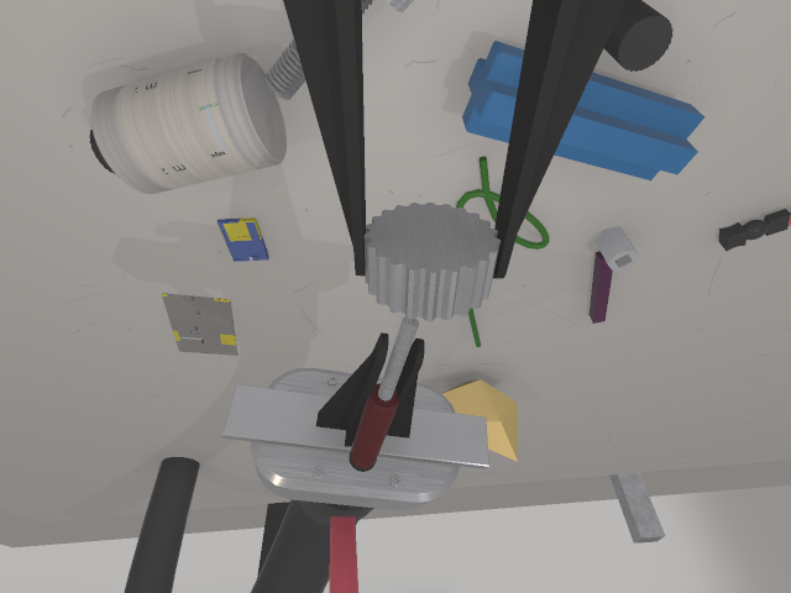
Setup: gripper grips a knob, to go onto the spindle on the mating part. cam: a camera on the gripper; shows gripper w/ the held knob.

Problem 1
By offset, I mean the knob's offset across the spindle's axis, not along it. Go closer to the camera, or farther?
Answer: Farther.
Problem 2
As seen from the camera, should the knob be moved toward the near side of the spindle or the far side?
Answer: far
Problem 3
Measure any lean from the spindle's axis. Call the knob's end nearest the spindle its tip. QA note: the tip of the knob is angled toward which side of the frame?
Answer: Right
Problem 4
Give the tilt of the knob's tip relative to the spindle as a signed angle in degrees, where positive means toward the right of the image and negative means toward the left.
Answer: +12°
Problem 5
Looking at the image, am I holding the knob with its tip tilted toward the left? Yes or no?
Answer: No
